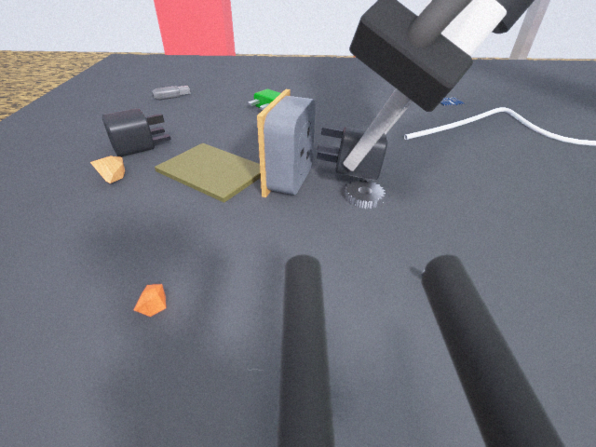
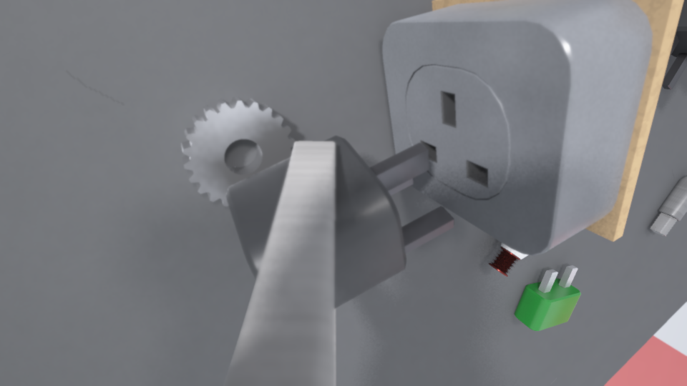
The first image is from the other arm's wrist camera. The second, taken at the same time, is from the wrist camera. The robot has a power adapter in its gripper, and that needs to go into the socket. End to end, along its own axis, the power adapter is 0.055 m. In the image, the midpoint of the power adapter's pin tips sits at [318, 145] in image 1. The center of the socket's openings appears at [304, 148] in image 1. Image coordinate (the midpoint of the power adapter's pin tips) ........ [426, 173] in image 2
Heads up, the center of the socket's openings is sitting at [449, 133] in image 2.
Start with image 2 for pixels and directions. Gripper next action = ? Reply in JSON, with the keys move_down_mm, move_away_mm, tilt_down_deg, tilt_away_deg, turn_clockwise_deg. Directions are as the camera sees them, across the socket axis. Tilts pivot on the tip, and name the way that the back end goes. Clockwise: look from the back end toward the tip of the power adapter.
{"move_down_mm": -8.4, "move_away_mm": -5.1, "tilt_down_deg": -4, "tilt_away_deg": -9, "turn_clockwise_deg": -15}

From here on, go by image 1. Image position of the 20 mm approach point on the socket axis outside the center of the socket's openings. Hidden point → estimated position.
[327, 152]

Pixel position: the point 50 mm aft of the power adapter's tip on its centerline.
[375, 155]

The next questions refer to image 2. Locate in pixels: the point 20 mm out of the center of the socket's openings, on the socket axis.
[393, 156]

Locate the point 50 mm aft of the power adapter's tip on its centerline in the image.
[277, 250]

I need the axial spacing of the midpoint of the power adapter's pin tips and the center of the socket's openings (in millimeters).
9 mm

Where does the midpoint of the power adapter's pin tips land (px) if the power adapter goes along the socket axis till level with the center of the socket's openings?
[451, 162]

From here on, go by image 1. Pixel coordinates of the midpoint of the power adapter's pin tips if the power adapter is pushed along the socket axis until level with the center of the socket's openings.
[308, 143]

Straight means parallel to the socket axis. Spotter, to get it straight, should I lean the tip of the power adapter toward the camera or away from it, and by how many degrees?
Away from the camera, 9°

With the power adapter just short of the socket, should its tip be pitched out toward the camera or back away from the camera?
Back away from the camera
